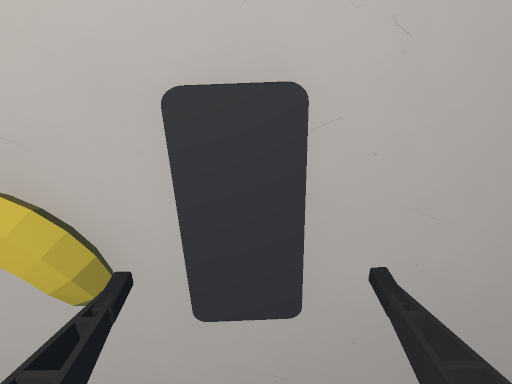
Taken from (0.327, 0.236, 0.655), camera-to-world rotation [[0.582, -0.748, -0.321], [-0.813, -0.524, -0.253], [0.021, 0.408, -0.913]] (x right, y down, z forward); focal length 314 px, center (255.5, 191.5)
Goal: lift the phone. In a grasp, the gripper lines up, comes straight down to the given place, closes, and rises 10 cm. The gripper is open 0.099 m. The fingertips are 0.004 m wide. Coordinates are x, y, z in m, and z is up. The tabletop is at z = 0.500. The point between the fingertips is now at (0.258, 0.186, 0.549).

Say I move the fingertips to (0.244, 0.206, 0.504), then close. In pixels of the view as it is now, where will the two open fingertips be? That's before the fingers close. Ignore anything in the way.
(116, 222) and (296, 219)

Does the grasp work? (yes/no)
no

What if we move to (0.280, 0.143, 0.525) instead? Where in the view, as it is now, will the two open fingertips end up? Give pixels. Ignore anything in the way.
(247, 254) and (444, 251)

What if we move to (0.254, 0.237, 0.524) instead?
(44, 195) and (263, 192)
